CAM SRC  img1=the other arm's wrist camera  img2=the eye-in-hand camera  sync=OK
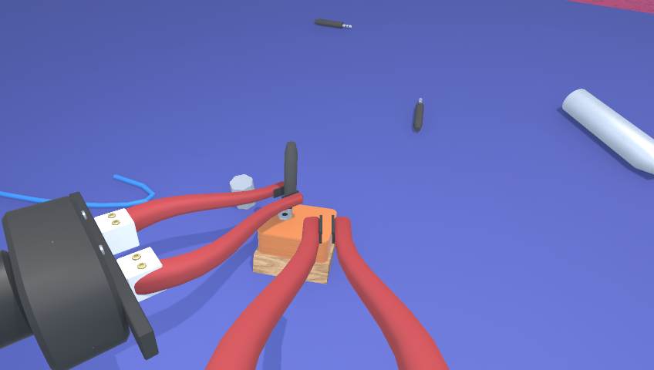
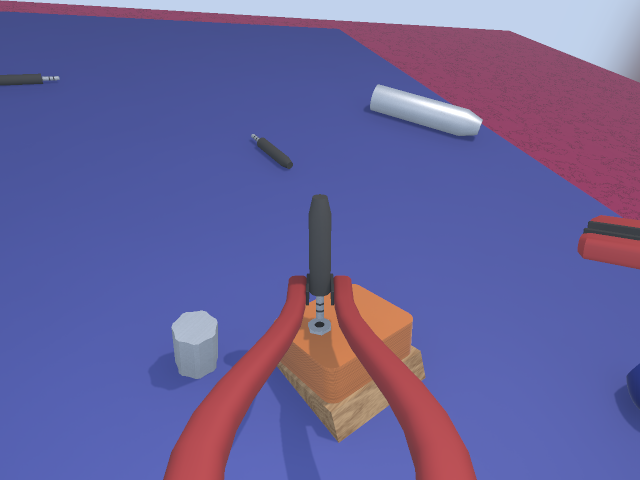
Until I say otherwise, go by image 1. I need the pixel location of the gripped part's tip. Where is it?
(289, 212)

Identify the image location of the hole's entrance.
(284, 214)

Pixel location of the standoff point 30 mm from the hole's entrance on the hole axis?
(284, 178)

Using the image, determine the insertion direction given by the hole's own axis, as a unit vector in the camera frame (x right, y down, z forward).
[-0.04, 0.87, 0.50]

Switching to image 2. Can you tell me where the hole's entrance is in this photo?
(319, 324)

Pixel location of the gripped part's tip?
(320, 318)

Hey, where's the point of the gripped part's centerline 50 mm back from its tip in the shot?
(320, 210)

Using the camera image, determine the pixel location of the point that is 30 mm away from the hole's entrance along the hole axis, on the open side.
(316, 262)

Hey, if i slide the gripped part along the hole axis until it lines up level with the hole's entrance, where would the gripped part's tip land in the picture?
(320, 318)

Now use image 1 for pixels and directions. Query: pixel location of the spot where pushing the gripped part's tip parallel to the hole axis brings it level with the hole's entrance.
(289, 212)

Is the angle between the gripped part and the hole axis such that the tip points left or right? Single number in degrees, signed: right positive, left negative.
-1

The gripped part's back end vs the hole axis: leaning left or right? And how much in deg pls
Right, 1 deg

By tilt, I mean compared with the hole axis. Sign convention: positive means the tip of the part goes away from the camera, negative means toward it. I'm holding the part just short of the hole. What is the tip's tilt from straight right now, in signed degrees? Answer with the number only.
2

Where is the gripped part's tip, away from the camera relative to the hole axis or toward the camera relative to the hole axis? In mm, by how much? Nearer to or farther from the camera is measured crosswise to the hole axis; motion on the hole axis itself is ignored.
Away, 2.2 mm

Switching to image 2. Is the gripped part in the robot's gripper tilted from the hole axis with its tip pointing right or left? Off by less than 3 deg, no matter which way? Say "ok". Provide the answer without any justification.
ok
